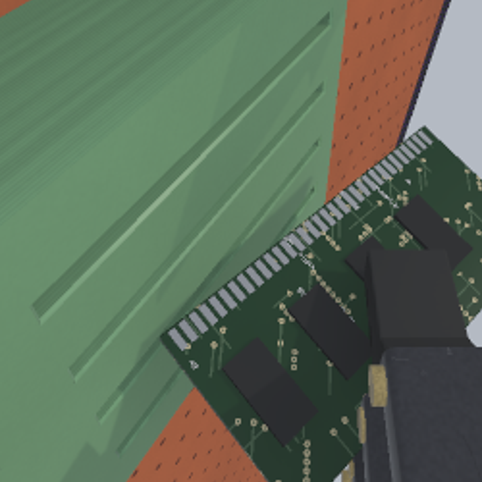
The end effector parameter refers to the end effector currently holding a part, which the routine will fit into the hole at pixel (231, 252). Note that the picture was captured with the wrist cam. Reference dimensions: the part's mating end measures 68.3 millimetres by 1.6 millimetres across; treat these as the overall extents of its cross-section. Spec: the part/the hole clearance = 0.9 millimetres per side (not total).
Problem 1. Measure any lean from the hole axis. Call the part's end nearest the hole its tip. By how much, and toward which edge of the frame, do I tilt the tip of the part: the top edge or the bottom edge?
20° toward the bottom edge
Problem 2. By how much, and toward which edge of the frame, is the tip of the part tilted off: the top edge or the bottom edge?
20° toward the top edge
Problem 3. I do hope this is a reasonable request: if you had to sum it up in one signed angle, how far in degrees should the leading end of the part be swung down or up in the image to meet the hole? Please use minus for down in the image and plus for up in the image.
-20°
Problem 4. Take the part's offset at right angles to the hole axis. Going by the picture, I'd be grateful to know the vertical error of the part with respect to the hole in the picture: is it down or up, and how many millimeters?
Up, 12.9 mm
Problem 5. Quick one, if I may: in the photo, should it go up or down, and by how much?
Down, 12.9 mm
